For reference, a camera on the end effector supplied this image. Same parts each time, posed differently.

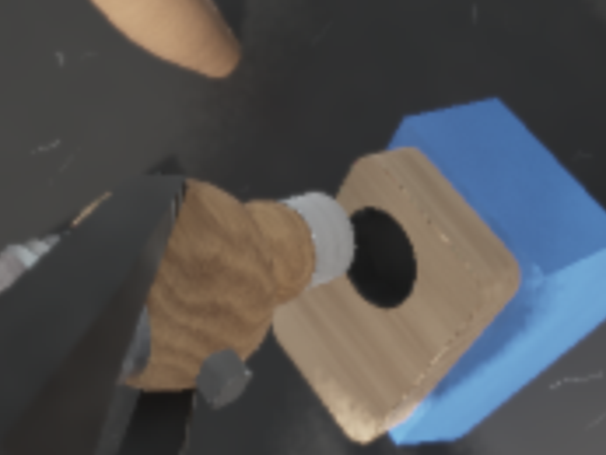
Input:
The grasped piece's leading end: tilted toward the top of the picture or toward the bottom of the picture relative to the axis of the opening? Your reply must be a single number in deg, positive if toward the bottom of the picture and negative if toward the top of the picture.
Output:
0
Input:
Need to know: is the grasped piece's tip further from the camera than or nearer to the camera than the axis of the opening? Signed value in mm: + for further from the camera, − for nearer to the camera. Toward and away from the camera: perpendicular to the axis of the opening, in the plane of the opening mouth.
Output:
12
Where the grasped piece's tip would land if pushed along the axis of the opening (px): (329, 233)
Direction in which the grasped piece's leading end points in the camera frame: [0.71, -0.31, 0.63]

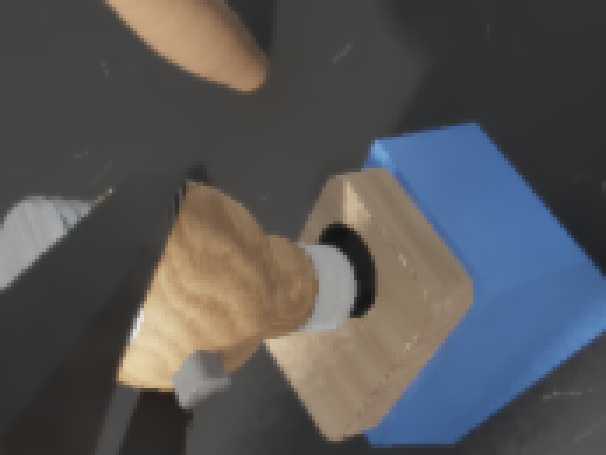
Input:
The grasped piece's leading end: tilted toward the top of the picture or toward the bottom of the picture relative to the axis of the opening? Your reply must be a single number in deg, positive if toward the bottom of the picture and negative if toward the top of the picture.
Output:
14
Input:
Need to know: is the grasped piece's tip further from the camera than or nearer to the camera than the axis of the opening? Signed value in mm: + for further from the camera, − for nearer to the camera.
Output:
1
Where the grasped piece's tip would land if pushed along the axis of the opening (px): (347, 282)
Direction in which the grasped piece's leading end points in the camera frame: [0.72, -0.02, 0.69]

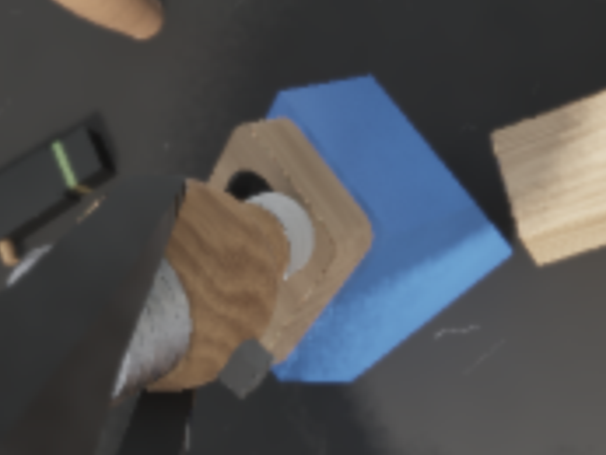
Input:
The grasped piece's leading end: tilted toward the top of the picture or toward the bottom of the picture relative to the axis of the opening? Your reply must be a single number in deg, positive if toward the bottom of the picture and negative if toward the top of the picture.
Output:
-4
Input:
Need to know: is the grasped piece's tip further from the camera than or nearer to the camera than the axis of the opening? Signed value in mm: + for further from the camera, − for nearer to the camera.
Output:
-11
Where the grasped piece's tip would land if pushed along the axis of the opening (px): (289, 229)
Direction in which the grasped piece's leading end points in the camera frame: [0.44, -0.34, 0.83]

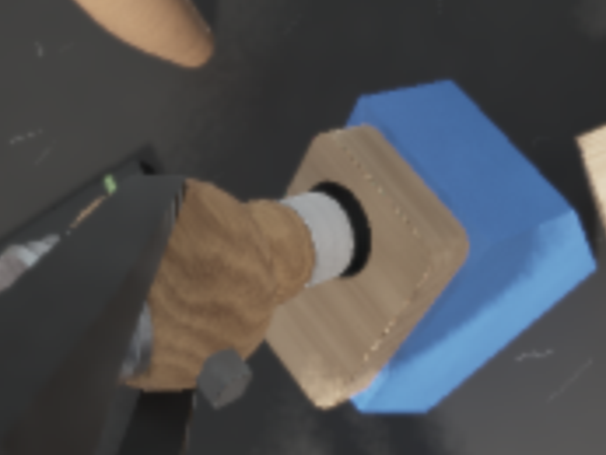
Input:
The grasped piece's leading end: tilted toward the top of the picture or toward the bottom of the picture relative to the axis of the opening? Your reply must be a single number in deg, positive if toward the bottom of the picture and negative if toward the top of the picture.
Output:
0
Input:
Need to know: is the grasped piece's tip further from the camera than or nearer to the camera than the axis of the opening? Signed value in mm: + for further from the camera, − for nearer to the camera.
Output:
0
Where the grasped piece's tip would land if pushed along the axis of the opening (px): (335, 230)
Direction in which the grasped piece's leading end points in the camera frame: [0.70, -0.31, 0.64]

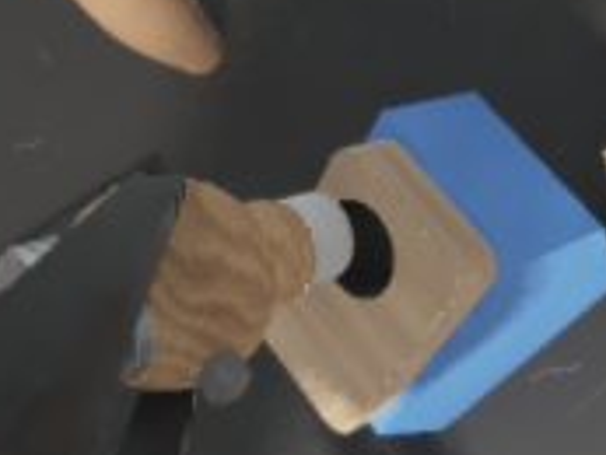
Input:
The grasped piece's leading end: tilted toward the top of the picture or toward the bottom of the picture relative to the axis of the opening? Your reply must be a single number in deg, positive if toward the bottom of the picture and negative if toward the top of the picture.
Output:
0
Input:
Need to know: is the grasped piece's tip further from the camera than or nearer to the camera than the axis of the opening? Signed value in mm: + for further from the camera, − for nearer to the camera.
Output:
8
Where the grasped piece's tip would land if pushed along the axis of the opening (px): (323, 234)
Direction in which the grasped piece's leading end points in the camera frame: [0.70, -0.31, 0.64]

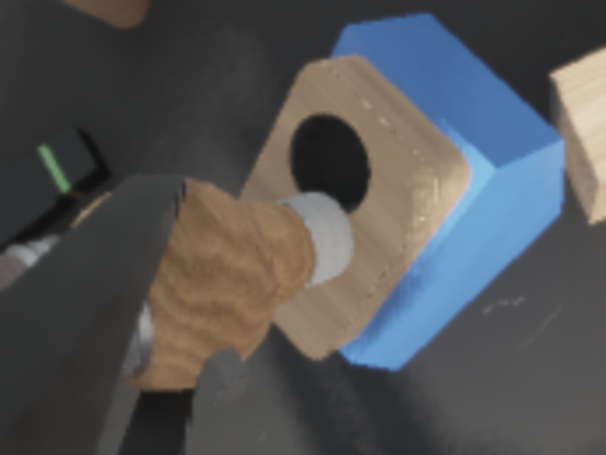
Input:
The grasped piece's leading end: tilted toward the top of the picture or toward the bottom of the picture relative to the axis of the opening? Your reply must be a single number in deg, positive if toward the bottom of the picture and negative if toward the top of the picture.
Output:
3
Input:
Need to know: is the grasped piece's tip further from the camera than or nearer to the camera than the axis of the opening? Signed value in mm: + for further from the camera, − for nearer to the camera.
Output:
7
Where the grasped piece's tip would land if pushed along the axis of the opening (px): (327, 232)
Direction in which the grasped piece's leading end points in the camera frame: [0.70, -0.31, 0.64]

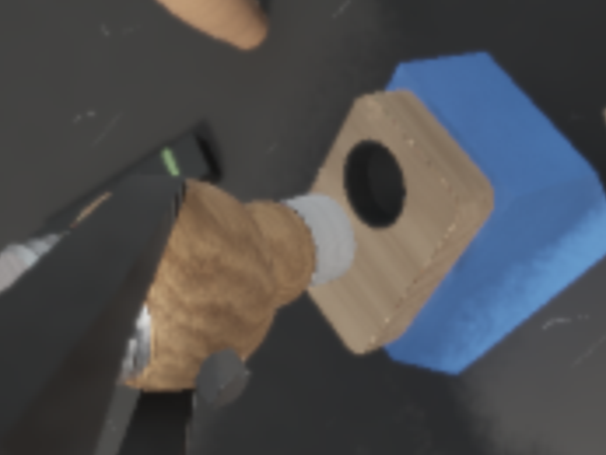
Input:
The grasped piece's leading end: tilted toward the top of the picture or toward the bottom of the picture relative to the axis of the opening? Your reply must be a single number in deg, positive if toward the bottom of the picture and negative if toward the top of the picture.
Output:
-1
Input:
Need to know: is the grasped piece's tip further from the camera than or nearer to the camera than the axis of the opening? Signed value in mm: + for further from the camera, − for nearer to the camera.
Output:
-9
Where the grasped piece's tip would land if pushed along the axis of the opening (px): (405, 212)
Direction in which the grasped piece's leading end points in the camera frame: [0.72, -0.31, 0.63]

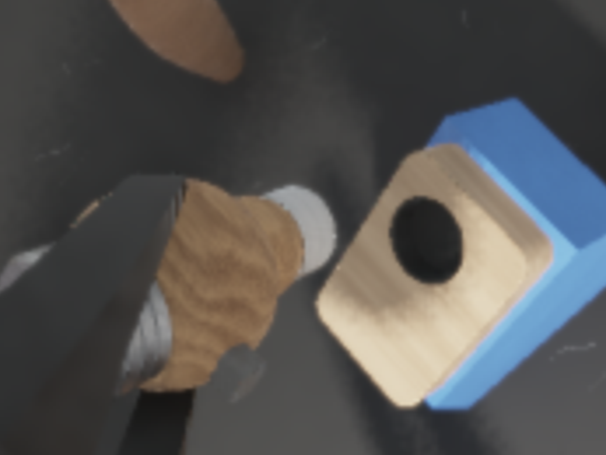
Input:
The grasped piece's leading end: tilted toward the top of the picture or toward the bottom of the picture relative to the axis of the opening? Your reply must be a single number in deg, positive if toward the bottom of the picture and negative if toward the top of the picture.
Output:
-3
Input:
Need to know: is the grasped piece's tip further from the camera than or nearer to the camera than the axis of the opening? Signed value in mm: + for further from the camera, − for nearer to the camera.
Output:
9
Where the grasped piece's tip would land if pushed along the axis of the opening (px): (379, 199)
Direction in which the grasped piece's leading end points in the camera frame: [0.59, -0.36, 0.72]
